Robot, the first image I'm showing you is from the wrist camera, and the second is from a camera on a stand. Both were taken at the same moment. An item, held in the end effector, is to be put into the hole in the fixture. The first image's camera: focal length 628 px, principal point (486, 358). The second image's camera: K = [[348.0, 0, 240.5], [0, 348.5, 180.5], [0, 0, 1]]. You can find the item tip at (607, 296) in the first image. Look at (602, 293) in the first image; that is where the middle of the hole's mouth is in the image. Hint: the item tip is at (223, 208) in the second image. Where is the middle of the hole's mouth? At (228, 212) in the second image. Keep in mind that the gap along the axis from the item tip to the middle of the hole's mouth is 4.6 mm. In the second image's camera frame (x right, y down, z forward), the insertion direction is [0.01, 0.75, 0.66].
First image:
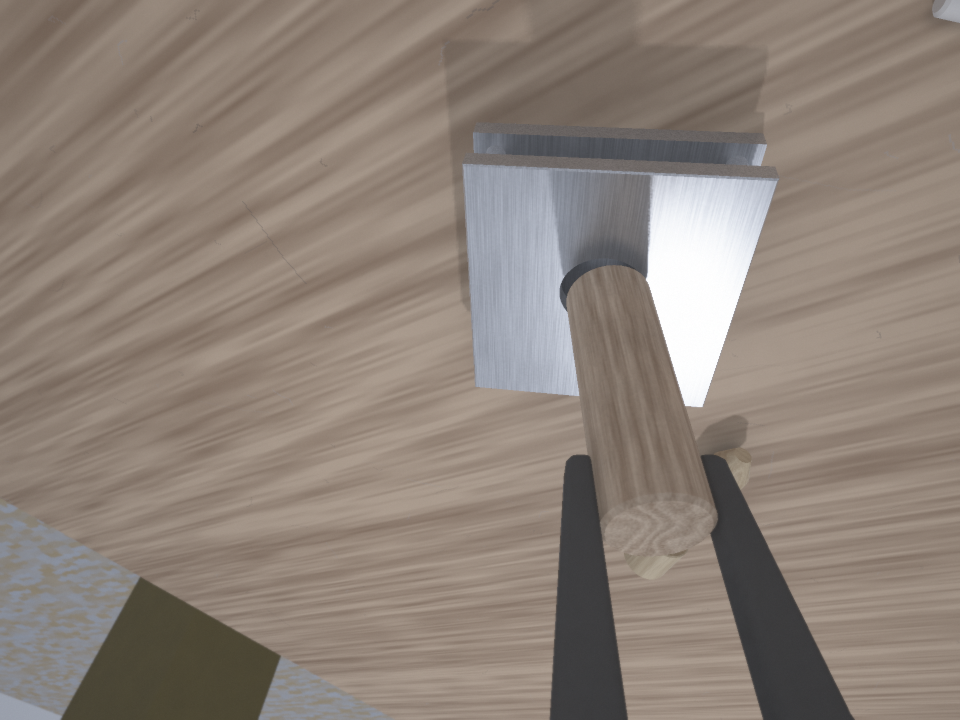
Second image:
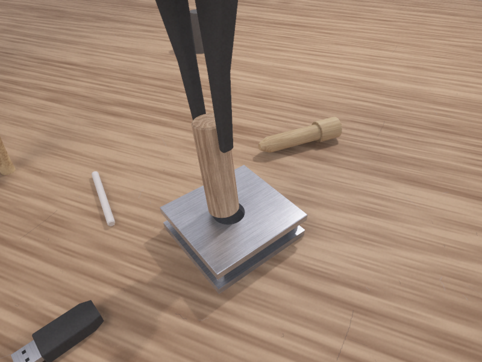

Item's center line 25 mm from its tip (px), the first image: (623, 368)
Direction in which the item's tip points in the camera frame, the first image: [0.00, -0.70, 0.71]
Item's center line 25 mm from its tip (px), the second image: (218, 177)
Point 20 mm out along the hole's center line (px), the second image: (227, 190)
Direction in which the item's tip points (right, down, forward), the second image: [0.10, 0.81, 0.58]
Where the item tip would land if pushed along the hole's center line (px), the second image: (224, 213)
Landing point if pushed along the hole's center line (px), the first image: (607, 285)

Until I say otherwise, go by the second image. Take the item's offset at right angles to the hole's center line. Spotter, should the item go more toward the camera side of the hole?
No

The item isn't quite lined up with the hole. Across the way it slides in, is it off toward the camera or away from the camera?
toward

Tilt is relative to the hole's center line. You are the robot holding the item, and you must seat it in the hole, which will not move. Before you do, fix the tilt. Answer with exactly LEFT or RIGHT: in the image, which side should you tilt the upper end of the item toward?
RIGHT

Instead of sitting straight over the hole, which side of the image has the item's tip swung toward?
Right

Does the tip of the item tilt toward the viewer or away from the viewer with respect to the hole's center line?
Toward

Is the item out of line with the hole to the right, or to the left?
left

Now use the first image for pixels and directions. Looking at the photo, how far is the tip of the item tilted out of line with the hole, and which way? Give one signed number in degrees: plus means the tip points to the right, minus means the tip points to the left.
-8°

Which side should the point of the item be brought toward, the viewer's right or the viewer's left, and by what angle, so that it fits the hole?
The viewer's right, 8°
